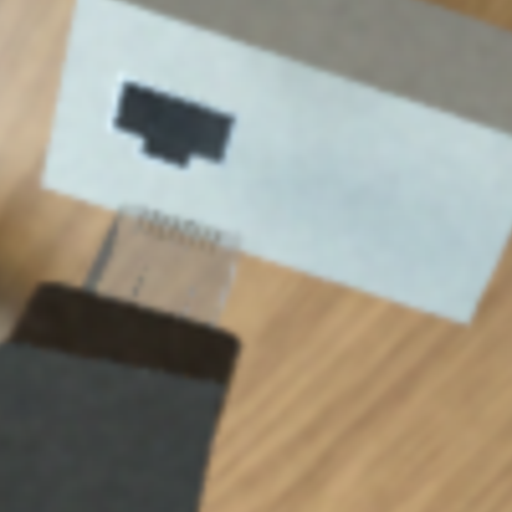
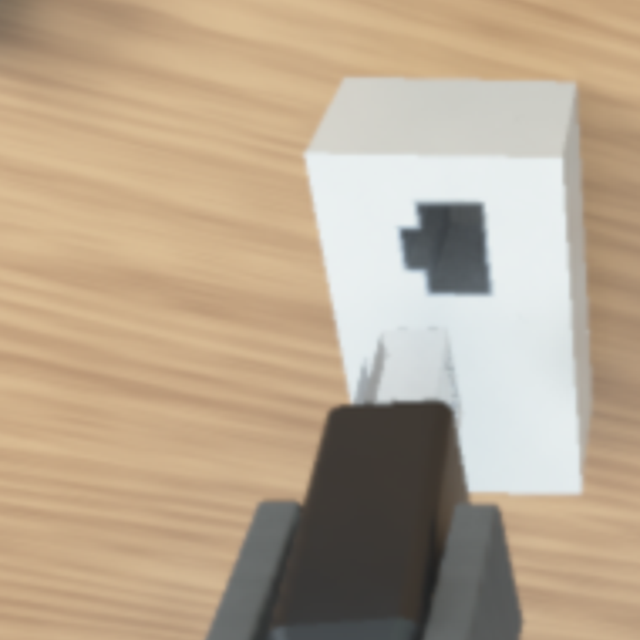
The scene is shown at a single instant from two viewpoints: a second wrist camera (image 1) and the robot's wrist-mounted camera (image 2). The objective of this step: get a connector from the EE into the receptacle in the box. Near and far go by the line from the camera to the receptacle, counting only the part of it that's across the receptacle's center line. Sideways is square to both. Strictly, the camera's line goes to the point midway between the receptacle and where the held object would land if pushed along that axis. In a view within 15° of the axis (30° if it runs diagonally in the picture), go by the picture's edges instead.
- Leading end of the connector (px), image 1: [178, 243]
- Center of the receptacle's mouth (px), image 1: [173, 122]
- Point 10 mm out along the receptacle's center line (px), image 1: [143, 182]
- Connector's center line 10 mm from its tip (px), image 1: [149, 311]
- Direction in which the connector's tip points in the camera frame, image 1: [0.07, -0.56, 0.83]
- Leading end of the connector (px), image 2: [423, 371]
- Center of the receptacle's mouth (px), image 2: [454, 249]
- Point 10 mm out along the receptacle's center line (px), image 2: [439, 302]
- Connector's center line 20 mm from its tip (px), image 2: [397, 508]
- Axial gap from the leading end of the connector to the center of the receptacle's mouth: 15 mm
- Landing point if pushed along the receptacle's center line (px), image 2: [447, 288]
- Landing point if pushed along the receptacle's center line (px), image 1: [219, 148]

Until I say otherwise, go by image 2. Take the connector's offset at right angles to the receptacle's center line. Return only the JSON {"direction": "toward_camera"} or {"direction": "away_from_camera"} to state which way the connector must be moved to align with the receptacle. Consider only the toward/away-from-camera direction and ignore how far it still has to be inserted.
{"direction": "toward_camera"}

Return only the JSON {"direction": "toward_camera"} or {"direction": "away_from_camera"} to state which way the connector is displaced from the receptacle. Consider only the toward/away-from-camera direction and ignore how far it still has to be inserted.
{"direction": "away_from_camera"}

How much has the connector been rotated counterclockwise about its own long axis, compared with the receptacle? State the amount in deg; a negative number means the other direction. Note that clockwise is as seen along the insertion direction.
2.1

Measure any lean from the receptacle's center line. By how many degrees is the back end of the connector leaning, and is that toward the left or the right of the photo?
3.5°, toward the right.

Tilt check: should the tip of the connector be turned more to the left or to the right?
right
